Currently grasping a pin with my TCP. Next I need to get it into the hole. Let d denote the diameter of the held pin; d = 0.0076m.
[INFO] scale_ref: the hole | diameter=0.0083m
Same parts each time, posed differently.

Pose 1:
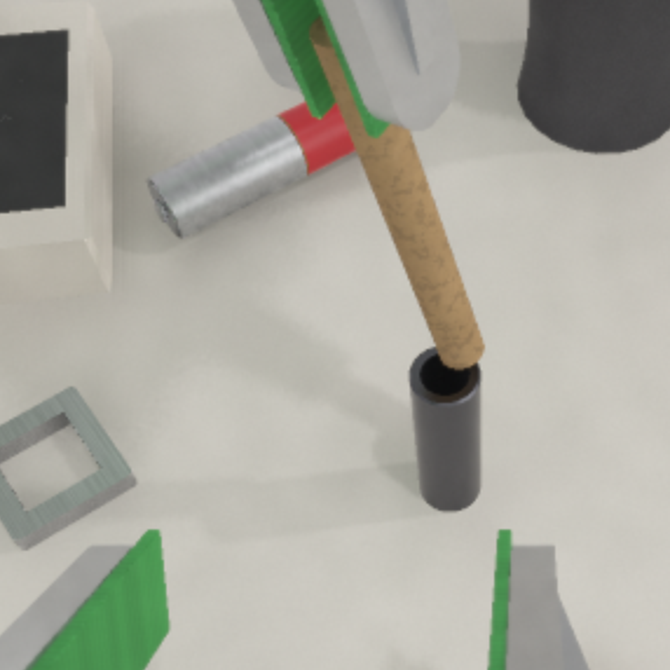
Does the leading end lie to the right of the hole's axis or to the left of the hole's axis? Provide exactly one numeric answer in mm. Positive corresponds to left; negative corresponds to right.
-3.0
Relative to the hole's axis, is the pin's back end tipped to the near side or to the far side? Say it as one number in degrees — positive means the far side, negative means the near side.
4.4
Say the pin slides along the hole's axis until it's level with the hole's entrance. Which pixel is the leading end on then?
[462, 353]

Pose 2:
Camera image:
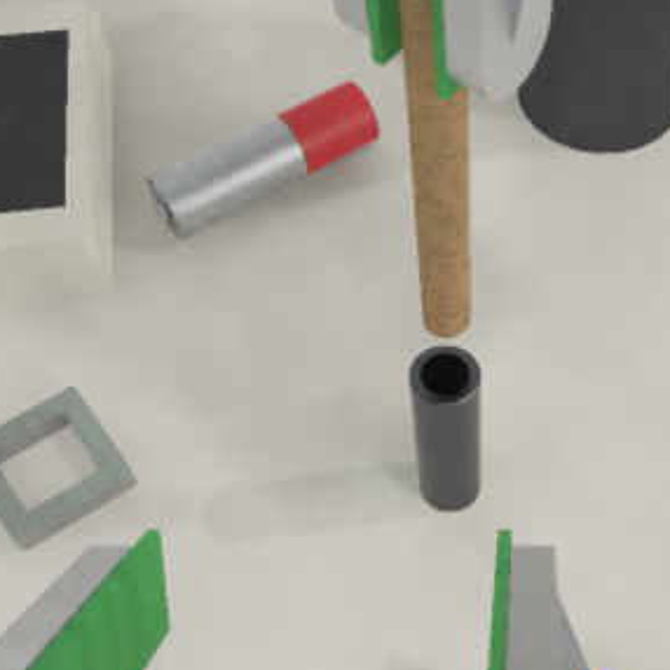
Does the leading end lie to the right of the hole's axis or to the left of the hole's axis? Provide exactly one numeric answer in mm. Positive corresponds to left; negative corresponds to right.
-0.7
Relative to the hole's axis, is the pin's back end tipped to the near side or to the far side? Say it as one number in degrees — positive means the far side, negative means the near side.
0.0
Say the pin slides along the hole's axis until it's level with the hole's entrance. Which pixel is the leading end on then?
[448, 358]

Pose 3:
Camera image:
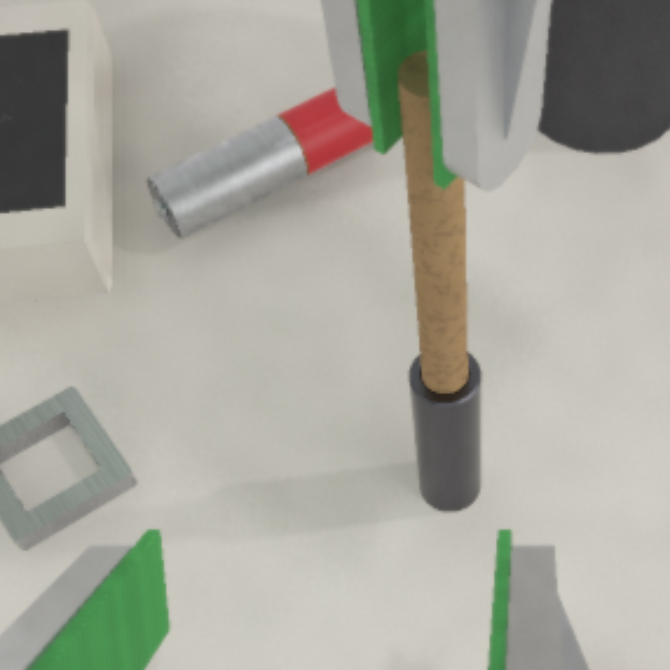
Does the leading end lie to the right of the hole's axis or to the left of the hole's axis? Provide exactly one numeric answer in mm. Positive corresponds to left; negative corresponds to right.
0.0
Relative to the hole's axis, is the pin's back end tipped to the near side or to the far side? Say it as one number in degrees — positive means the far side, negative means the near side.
0.0
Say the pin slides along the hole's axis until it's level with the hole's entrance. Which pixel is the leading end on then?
[445, 374]
